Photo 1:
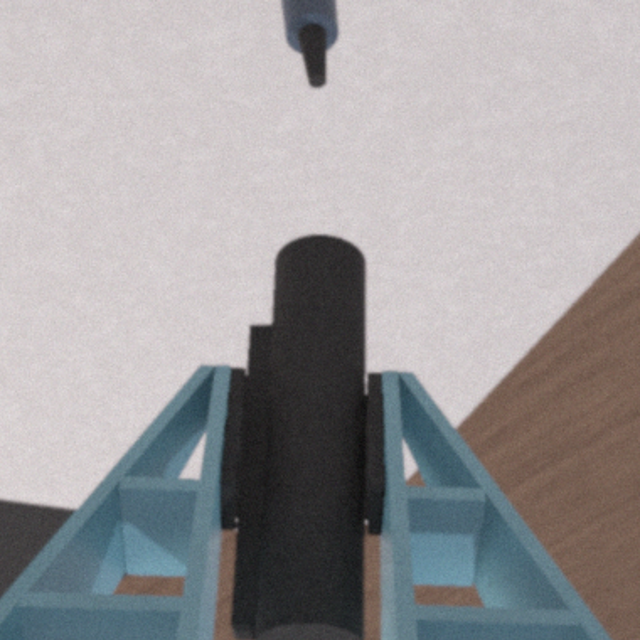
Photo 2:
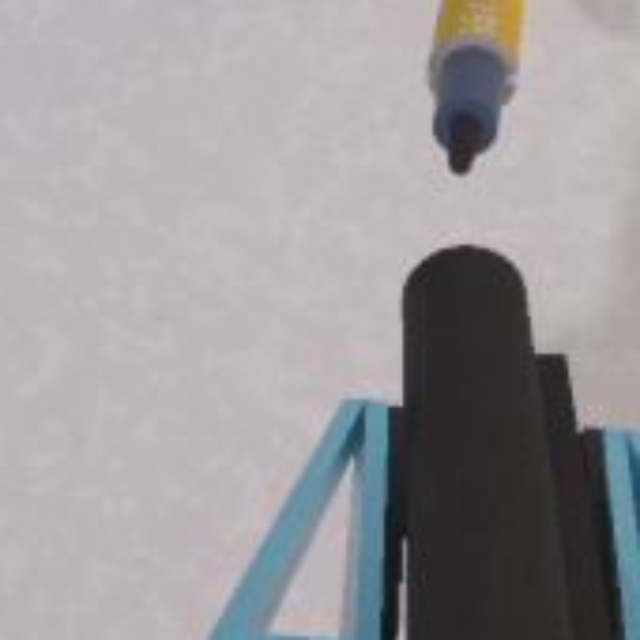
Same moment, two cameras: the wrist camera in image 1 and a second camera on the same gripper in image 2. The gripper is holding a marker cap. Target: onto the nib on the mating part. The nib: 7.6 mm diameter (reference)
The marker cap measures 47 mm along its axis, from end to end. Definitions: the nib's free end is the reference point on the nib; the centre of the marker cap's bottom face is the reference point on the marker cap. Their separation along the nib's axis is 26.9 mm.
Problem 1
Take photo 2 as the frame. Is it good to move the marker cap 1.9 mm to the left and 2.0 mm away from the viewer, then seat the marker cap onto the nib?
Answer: No. Swing the marker cap's back end 6 degrees to the left, pivoting on its leading end. Then make that move, and slide it straight on.
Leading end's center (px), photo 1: (320, 262)
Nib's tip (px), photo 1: (317, 81)
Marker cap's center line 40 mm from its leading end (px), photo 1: (311, 578)
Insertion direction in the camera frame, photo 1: [-0.07, -0.85, 0.53]
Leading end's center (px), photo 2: (464, 296)
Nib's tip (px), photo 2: (460, 165)
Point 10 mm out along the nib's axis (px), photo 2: (453, 215)
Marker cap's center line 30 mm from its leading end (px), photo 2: (481, 543)
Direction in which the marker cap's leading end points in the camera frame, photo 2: [-0.05, -0.42, 0.90]
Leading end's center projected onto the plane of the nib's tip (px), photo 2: (480, 150)
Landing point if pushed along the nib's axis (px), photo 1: (303, 95)
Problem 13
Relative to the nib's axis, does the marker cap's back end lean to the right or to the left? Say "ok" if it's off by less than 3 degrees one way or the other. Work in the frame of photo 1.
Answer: Left
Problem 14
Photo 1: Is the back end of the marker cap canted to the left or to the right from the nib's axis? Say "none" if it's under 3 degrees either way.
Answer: Left
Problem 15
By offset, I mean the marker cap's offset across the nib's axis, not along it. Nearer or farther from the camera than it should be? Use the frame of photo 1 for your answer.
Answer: farther
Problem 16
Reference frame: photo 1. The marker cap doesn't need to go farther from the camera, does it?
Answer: No, it doesn't.
